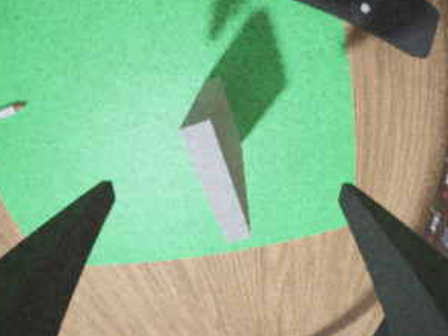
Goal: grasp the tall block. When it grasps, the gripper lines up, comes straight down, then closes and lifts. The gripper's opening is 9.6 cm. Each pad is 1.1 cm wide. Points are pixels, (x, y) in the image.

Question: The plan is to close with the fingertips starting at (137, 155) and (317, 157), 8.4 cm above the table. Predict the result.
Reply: It's held firmly, and lifts cleanly.
